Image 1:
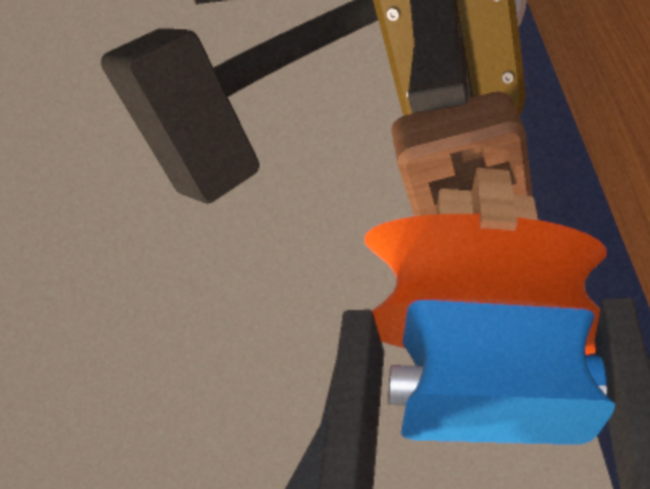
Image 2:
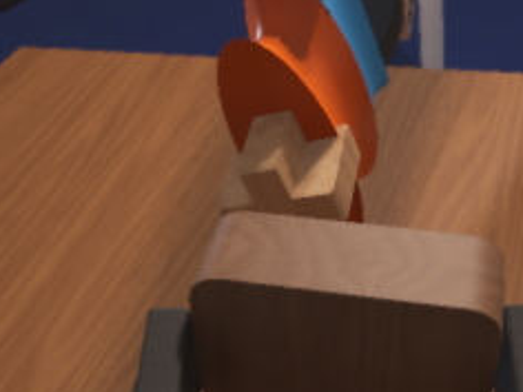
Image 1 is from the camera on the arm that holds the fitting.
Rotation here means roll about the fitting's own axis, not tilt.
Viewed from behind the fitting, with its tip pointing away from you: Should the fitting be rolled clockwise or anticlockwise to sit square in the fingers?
Anticlockwise
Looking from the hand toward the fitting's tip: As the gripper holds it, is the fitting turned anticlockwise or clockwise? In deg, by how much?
Clockwise, 12°
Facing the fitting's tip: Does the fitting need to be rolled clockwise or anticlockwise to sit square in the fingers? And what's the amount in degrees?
Clockwise, 12°
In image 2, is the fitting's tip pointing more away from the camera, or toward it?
Toward
